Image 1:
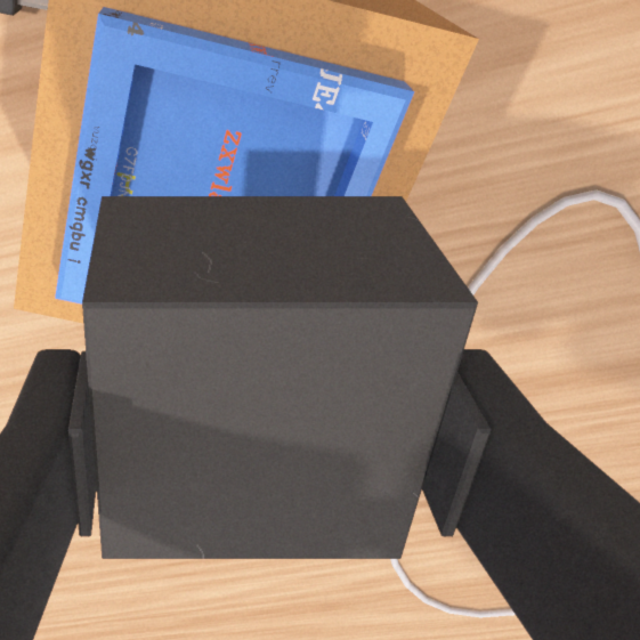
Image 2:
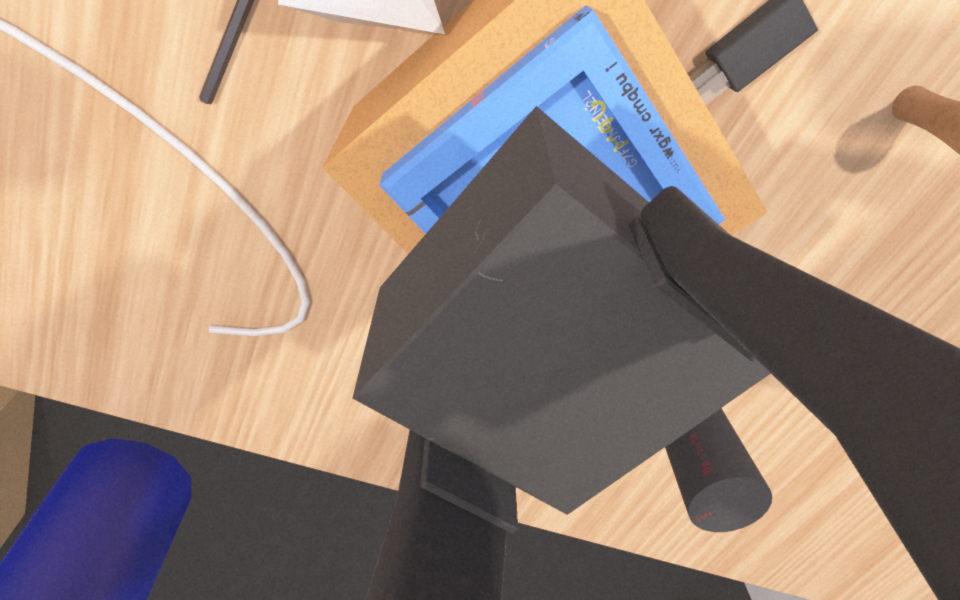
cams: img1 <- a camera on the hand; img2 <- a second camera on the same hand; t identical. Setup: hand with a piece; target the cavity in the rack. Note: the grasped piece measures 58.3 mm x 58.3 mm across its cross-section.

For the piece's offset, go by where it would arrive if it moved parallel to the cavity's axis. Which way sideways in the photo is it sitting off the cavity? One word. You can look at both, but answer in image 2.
left
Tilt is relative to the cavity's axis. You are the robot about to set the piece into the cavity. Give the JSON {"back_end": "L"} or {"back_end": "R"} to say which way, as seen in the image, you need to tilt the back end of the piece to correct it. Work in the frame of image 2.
{"back_end": "R"}
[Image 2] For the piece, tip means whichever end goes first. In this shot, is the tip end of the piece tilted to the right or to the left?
It's tilted to the right.
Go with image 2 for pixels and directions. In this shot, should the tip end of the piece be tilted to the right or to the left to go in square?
It should be tilted to the left.
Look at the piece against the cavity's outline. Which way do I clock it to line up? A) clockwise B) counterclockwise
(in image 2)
A
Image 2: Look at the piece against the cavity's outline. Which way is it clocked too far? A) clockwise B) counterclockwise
B
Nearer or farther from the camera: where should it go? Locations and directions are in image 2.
farther
